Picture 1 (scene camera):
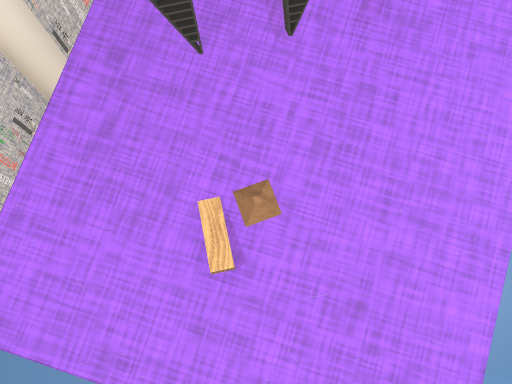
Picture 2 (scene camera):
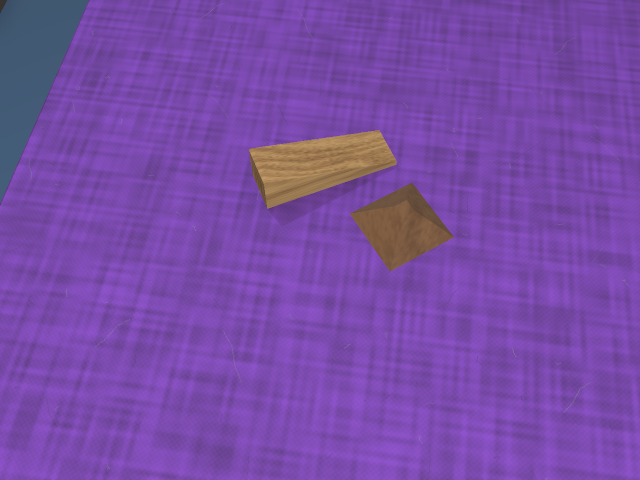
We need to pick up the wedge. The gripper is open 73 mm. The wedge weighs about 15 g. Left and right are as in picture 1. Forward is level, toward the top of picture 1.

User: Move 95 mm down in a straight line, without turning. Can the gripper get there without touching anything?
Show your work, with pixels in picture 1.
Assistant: Path of the gripper's tip: [245, 41] to [246, 87]
Height above the table: 132 mm to 37 mm
Nothing is in the way.
Answer: Yes.
